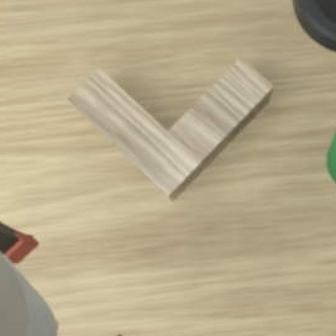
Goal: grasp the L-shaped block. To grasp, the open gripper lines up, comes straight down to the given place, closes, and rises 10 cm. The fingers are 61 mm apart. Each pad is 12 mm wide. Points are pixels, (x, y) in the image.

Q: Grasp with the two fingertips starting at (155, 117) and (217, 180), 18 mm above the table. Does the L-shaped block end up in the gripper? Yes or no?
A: No
